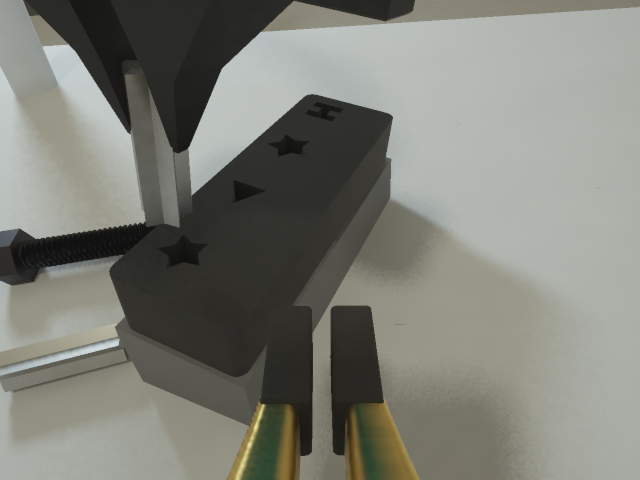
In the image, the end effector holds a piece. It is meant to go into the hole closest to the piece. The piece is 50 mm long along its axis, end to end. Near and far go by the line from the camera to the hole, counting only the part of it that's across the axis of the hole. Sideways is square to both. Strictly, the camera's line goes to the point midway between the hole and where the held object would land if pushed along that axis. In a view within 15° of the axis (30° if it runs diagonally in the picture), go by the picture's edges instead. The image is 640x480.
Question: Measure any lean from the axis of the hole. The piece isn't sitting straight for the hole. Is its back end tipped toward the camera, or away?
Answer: Away

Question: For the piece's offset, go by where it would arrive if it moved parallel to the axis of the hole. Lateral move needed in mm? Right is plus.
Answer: 2.9 mm

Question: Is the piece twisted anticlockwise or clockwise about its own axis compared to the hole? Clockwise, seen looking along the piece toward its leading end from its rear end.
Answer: clockwise

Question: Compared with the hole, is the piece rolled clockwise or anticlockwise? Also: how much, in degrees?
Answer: clockwise, 5°

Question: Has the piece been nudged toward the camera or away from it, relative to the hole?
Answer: Away from it

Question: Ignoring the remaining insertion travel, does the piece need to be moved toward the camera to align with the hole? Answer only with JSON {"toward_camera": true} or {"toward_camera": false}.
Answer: {"toward_camera": true}

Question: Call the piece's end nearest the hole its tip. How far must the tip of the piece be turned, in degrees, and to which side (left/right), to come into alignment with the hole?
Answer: 5 degrees, right

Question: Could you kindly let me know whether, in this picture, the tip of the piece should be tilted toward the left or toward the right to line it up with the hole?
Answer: The tip should be tilted toward the right.
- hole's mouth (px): (183, 251)
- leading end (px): (166, 217)
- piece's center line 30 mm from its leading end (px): (157, 133)
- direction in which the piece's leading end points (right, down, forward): [-0.11, 0.80, 0.59]
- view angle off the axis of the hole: 47°
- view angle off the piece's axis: 56°
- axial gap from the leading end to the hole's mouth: 11.0 mm
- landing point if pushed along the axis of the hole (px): (172, 241)
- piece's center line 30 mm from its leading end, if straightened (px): (148, 137)
